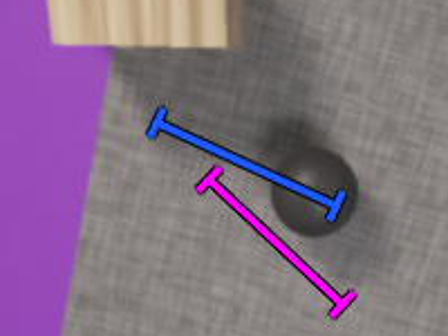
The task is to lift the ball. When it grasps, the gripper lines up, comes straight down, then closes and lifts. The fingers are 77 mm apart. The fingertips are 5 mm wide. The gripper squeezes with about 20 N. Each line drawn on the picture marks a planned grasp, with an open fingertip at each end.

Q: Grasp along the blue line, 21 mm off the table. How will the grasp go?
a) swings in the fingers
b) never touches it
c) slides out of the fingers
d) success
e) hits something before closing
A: e
